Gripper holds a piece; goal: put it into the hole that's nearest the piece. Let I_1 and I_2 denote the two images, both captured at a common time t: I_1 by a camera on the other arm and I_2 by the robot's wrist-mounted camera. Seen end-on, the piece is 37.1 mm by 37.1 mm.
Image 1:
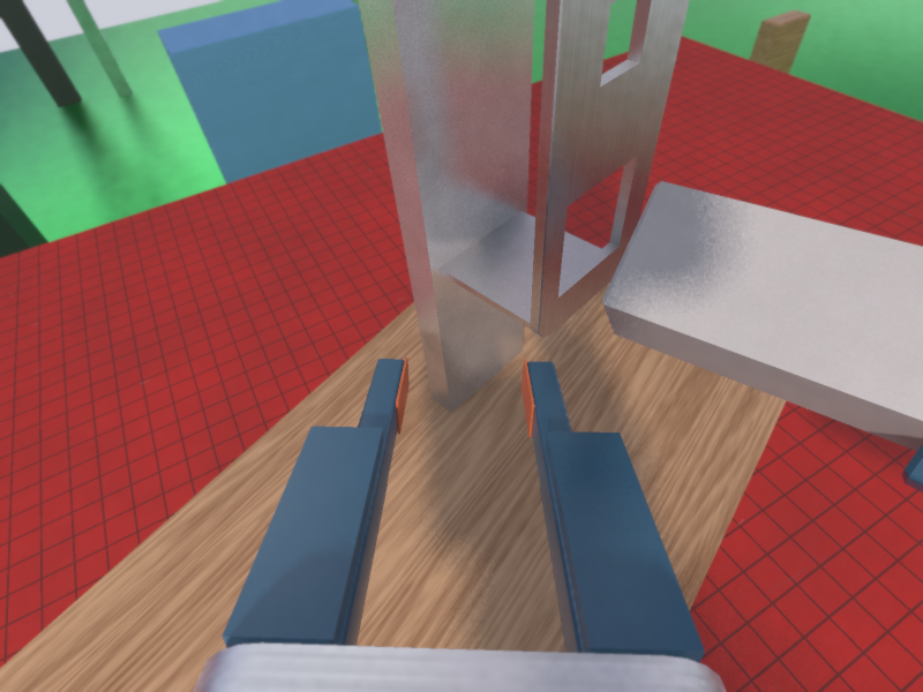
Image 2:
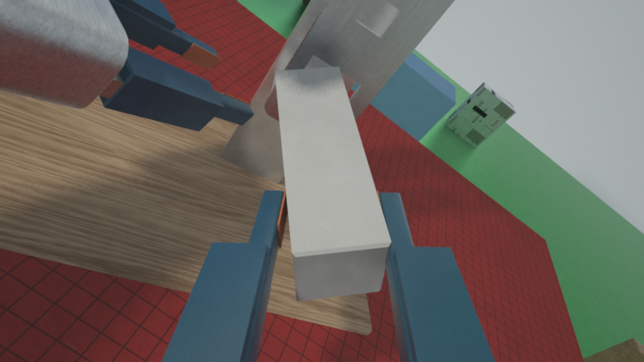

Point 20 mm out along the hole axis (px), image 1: (649, 252)
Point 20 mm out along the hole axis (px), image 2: (321, 107)
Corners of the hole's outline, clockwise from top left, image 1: (567, 206), (637, 154), (618, 246), (558, 298)
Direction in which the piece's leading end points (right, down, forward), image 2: [-0.13, -0.73, 0.67]
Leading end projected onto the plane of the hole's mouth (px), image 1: (575, 237)
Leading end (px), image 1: (631, 264)
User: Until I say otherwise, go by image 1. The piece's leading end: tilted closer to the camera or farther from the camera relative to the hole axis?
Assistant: Closer
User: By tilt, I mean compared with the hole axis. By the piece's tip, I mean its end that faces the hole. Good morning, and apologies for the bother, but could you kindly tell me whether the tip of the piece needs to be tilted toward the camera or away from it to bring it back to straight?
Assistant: Away
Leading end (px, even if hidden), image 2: (307, 94)
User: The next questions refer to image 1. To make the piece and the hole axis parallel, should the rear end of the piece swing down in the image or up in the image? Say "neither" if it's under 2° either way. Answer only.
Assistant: Down
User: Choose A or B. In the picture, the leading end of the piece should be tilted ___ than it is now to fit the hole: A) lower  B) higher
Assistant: B
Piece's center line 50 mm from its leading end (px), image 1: (814, 323)
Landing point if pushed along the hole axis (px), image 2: (309, 79)
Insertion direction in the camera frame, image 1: [-0.70, -0.50, 0.51]
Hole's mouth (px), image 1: (596, 229)
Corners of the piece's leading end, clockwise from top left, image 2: (276, 71), (336, 67), (335, 115), (281, 119)
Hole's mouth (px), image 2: (322, 92)
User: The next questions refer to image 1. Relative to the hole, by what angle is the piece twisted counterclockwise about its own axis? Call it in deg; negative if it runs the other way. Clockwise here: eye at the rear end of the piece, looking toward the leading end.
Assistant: 32.9
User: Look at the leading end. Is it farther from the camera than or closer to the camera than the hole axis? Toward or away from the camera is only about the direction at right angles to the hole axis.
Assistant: Closer
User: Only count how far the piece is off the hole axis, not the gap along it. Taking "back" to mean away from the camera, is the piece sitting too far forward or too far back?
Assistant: too far forward
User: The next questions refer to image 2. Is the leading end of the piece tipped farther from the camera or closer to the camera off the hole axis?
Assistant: Closer
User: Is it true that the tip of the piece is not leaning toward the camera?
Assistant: No
